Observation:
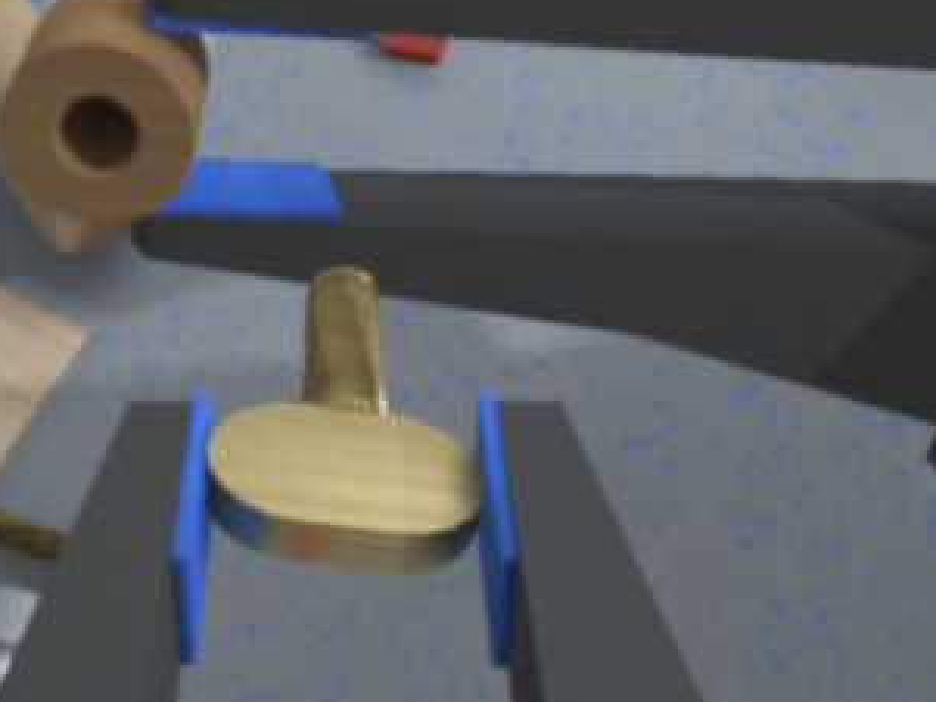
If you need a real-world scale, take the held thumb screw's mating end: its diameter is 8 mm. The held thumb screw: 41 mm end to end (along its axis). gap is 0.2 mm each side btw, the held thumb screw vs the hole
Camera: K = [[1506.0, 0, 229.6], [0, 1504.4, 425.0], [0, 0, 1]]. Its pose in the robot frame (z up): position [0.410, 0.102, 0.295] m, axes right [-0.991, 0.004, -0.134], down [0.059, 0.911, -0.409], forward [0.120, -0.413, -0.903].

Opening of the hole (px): (97, 137)
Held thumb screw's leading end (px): (342, 298)
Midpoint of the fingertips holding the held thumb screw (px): (343, 444)
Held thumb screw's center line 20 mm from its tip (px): (342, 405)
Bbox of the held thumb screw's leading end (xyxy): [306, 267, 379, 329]
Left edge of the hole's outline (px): (57, 131)
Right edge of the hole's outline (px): (137, 142)
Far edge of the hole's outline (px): (94, 173)
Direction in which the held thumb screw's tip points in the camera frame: [0.06, -0.58, 0.82]
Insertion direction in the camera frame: [0.06, -0.58, 0.82]
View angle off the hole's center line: 26°
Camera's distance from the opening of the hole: 15.8 cm
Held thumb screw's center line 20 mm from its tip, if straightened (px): (342, 405)
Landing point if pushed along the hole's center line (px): (342, 278)
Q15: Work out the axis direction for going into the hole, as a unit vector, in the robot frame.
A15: [0.00, -0.86, -0.51]
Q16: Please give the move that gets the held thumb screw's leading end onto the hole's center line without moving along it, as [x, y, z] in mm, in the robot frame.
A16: [23.8, -9.5, 16.2]
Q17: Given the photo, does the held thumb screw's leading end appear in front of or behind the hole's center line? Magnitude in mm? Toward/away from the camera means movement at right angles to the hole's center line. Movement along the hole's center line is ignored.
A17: 12.4 mm behind
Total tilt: 0°
